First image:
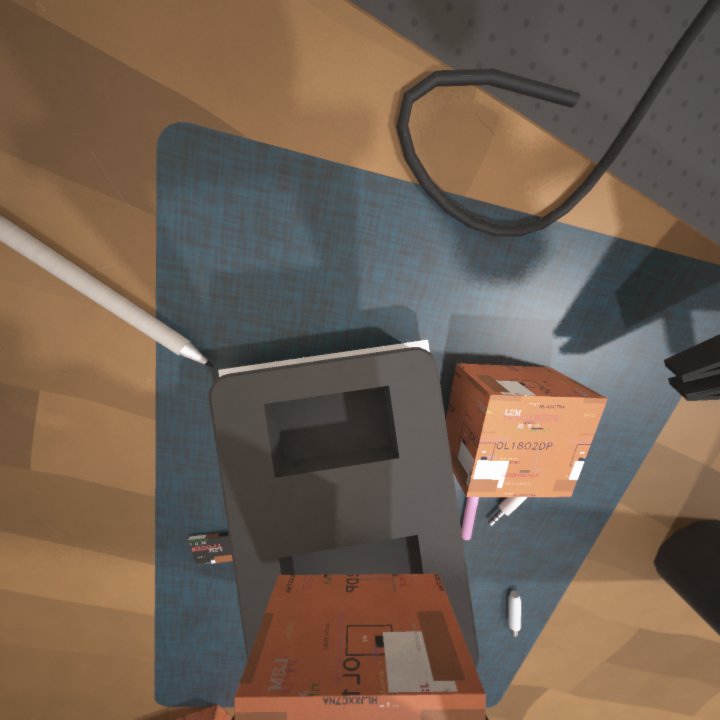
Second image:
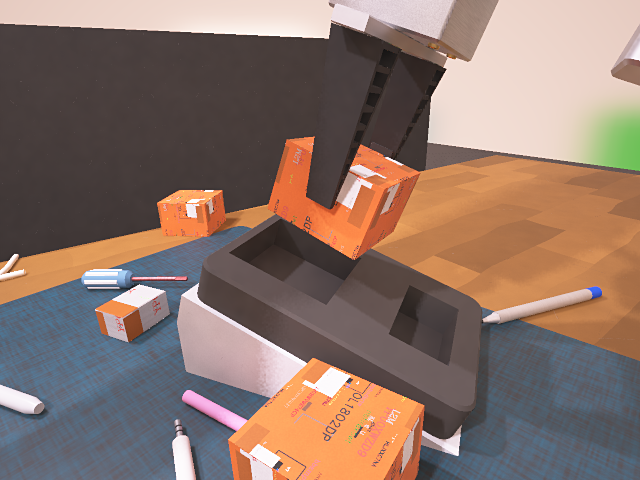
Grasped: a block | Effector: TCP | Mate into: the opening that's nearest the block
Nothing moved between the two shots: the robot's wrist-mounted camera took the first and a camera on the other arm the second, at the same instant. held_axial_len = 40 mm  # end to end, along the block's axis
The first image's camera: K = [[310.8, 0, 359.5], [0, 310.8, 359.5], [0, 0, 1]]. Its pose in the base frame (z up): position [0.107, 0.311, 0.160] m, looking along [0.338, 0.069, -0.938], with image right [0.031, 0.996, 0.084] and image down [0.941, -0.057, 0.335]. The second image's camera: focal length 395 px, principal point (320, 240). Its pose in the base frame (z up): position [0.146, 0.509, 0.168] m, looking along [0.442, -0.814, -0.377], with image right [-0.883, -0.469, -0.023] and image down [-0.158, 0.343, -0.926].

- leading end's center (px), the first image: (358, 654)
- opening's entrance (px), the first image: (358, 615)
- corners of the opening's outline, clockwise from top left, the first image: (278, 558), (417, 534), (437, 672), (299, 697)
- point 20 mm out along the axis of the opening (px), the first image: (360, 656)
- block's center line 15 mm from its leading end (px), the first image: (359, 700)
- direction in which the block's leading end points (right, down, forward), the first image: [-0.01, 0.00, 1.00]
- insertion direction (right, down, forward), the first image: [-0.04, 0.00, 1.00]
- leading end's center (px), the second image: (334, 220)
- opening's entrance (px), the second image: (300, 255)
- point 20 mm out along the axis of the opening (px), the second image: (309, 229)
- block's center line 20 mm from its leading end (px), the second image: (345, 190)
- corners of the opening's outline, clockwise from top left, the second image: (228, 252), (281, 218), (361, 258), (326, 305)
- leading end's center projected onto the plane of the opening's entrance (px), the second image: (317, 265)
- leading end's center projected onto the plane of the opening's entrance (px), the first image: (356, 587)

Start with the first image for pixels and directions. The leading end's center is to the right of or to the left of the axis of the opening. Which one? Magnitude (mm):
left, 1 mm

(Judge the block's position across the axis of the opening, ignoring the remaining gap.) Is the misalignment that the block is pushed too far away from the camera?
No

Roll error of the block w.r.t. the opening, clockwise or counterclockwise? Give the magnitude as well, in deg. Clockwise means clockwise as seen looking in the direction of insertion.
clockwise, 8°

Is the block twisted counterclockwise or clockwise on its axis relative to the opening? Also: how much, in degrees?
clockwise, 8°

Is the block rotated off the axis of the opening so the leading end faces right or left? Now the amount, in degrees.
right, 1°

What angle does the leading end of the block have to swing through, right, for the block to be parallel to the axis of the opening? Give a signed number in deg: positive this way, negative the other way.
-1
